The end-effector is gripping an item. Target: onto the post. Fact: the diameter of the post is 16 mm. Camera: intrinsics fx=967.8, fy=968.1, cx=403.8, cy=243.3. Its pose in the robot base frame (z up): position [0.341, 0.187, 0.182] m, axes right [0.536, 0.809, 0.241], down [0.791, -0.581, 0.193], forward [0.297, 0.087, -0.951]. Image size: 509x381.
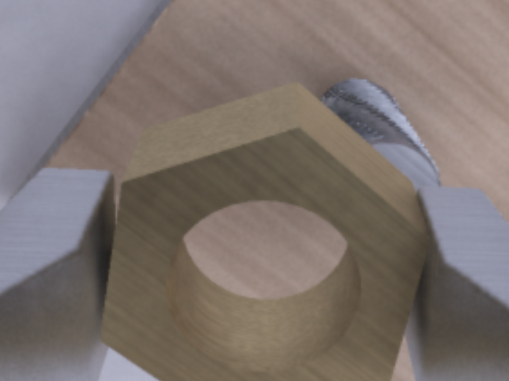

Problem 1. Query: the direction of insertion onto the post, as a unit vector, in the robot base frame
[-0.05, 0.17, -0.98]
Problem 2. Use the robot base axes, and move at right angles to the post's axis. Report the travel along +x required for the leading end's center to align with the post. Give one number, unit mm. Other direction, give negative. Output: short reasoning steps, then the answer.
Move right ≈ 13.6 mm, along [0.38, 0.91, 0.14]
Move to the far side ≈ 9.6 mm, along [0.92, -0.37, -0.11]
x: 13.6 × 0.38 + 9.6 × 0.92 = 14.0 mm
Final answer: 14.0
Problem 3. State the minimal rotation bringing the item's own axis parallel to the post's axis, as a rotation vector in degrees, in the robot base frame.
[-4, -4, -1]
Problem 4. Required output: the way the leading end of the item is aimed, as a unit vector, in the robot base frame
[-0.13, 0.23, -0.96]
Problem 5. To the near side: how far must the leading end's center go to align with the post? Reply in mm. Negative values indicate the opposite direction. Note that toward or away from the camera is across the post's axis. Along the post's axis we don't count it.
-9.6
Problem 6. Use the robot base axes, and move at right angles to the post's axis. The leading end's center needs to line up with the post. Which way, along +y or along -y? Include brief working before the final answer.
Move right ≈ 13.6 mm, along [0.38, 0.91, 0.14]
Move to the far side ≈ 9.6 mm, along [0.92, -0.37, -0.11]
y: 13.6 × 0.91 + 9.6 × -0.37 = 8.8 mm
Final answer: +y
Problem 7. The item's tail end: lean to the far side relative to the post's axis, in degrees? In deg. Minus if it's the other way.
5
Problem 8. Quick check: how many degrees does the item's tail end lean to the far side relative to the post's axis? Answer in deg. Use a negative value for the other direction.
5
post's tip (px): [385, 196]
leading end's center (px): [267, 225]
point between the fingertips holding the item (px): [266, 254]
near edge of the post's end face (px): [375, 144]
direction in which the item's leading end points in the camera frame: [-0.11, -0.42, 0.90]
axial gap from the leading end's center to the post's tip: 31.8 mm
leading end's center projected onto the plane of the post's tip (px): [268, 147]
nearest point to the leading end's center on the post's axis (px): [419, 285]
